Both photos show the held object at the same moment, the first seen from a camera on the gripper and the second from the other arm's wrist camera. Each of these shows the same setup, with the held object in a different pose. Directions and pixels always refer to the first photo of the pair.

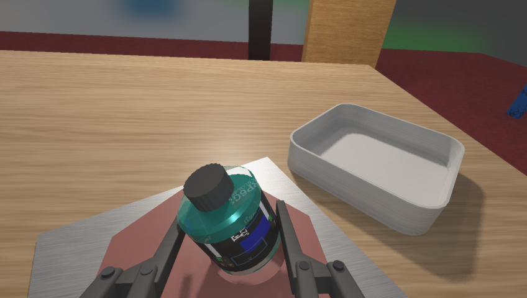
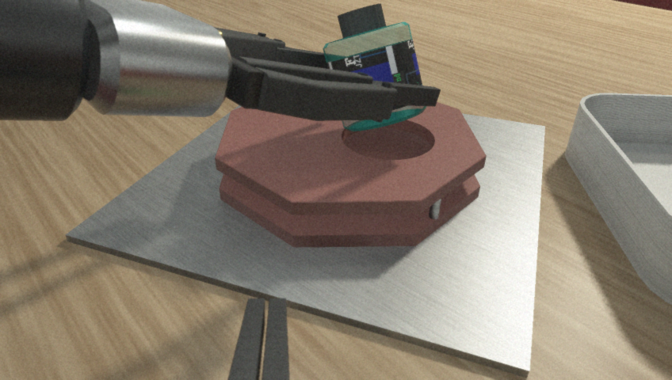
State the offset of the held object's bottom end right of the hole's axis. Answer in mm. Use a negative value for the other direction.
0
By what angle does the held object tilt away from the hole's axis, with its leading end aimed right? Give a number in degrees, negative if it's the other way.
23
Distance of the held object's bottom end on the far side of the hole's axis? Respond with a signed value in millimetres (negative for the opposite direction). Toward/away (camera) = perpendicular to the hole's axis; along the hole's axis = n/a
-3
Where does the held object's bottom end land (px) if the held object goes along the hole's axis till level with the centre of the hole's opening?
[248, 249]
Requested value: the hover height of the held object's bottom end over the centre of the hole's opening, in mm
12

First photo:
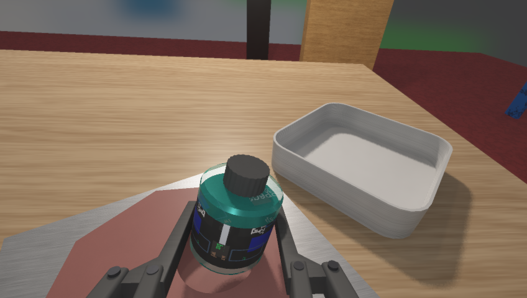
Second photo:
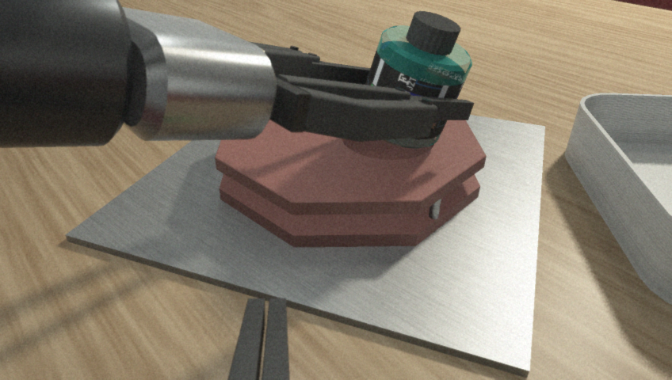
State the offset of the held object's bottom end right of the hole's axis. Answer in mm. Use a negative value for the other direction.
7
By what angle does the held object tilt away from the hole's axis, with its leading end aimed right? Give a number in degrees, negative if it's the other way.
-14
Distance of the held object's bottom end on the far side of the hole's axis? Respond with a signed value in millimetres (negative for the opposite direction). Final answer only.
-2
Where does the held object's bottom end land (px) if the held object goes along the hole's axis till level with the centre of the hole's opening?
[228, 251]
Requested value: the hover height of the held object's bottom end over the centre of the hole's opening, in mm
10
